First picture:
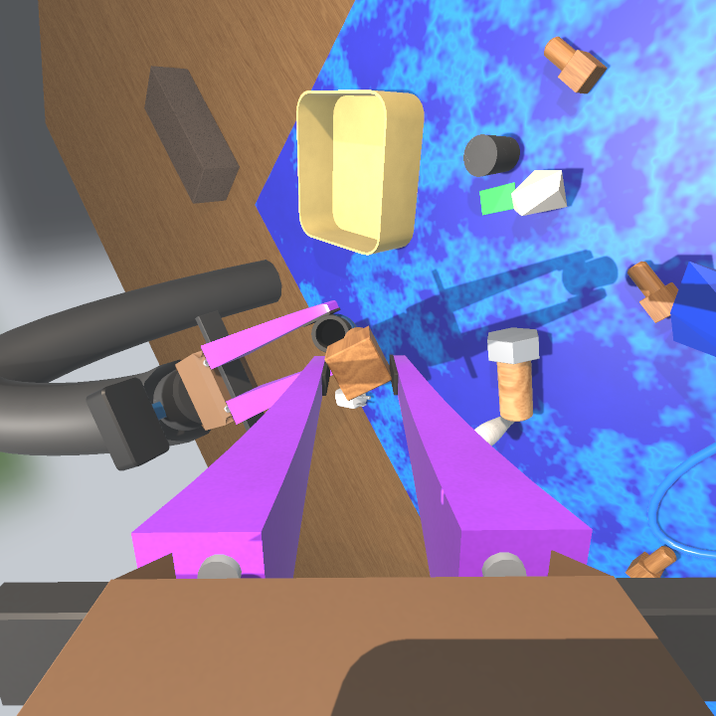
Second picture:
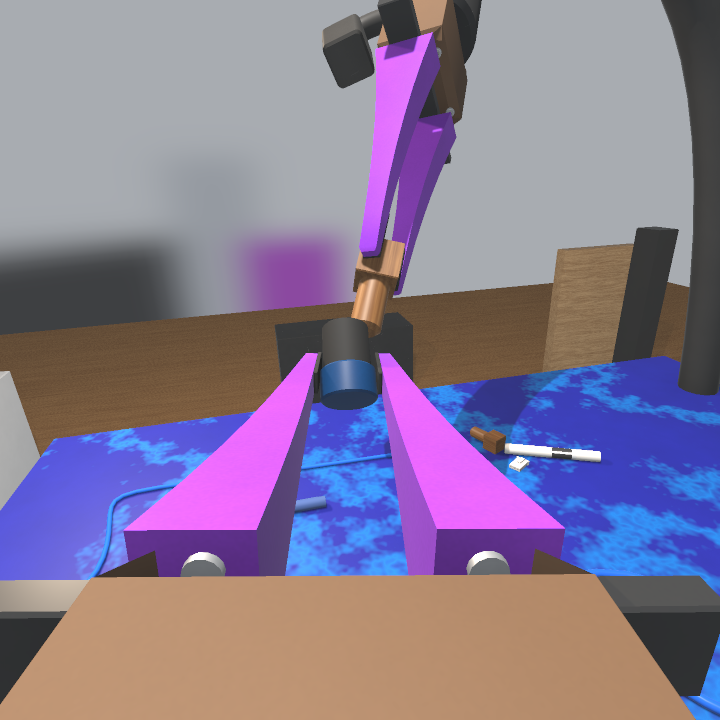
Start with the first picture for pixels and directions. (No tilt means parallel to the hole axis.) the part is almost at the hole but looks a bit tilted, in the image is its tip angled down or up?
its tip is angled up.

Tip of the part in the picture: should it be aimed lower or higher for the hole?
lower

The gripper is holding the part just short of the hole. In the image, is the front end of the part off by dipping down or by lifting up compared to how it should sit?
up

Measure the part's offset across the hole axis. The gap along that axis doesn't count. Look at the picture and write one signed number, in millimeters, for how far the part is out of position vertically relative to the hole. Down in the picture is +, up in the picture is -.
+3 mm

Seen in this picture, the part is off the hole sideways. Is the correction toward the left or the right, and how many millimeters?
Toward the left, 14 mm

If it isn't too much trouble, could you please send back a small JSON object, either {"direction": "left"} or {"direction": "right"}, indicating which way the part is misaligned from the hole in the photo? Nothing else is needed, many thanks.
{"direction": "right"}

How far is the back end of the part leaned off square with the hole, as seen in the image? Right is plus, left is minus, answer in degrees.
5°

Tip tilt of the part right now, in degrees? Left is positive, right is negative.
+5°

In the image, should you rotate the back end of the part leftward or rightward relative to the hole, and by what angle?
Leftward, 5°
